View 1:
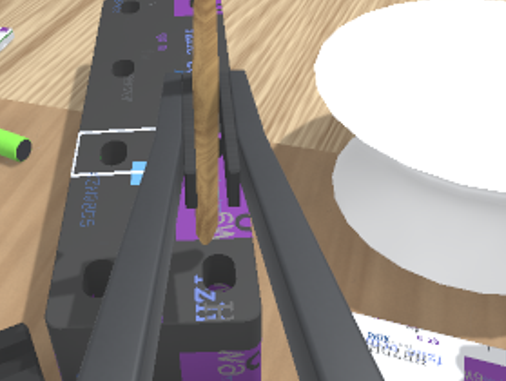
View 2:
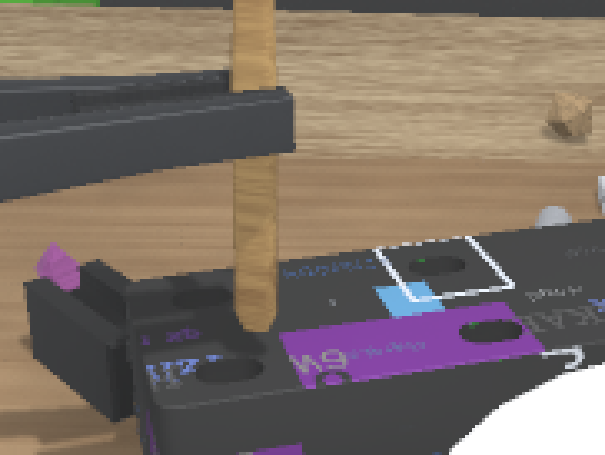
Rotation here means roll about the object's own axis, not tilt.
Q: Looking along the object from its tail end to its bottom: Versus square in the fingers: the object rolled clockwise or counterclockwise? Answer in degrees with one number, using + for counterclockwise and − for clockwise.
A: -30.2
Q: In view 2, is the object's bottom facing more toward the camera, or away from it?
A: away
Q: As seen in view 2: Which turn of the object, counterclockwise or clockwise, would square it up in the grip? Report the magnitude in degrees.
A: counterclockwise, 30.2°
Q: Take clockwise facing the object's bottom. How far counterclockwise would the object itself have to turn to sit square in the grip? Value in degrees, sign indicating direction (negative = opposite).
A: -30.2
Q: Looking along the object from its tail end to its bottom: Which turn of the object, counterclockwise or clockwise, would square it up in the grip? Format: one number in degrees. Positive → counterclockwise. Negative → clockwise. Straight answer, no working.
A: 30.2
